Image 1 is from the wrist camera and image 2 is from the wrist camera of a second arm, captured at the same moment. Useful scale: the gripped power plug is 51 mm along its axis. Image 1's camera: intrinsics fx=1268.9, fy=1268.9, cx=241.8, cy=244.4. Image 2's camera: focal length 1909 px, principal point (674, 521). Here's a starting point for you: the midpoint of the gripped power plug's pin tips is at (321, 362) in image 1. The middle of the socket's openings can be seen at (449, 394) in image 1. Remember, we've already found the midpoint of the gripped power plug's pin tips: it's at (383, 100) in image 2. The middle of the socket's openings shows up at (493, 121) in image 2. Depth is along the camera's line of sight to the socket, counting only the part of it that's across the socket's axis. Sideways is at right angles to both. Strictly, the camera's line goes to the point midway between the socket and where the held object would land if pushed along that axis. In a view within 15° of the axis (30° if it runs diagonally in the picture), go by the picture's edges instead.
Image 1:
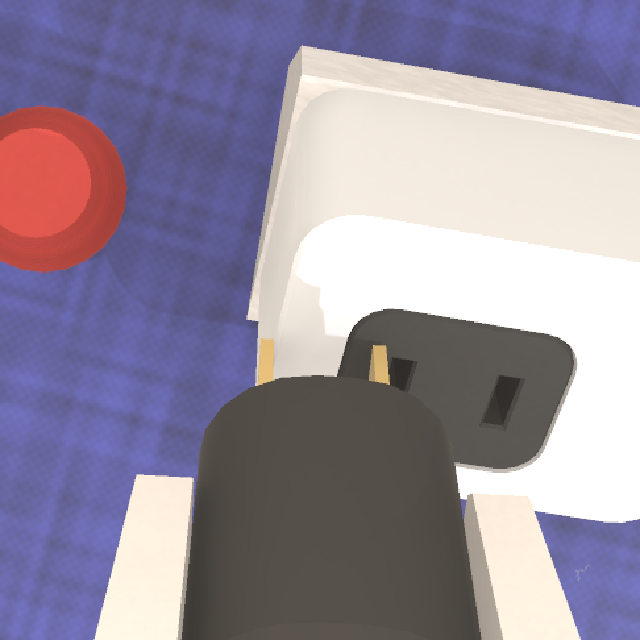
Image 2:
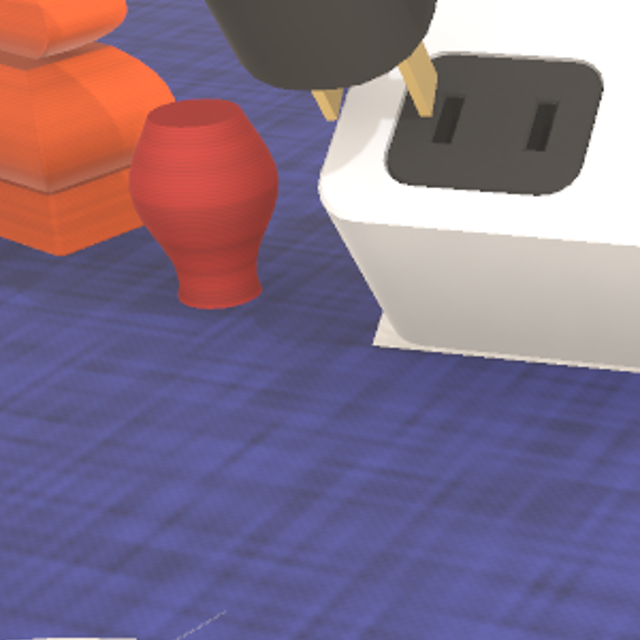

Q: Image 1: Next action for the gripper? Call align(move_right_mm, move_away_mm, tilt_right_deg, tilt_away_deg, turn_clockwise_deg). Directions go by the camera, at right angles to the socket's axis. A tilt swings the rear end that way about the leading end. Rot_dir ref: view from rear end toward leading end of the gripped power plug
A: align(14.3, 6.5, 0, 0, 8)
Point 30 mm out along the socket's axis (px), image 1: (479, 593)
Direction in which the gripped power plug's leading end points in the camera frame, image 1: [0.04, -0.54, 0.84]
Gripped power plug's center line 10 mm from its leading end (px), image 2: (359, 50)
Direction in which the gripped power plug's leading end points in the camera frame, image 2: [0.16, 0.43, 0.89]
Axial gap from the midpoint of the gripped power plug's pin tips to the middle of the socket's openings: 0.3 mm
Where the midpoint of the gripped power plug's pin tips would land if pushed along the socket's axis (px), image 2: (383, 101)
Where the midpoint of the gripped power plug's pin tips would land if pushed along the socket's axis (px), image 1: (321, 360)
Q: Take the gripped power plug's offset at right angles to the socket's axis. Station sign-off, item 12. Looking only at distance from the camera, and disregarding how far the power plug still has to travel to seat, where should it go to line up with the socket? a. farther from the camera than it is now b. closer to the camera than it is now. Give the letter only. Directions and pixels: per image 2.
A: b
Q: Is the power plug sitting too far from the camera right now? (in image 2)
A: Yes
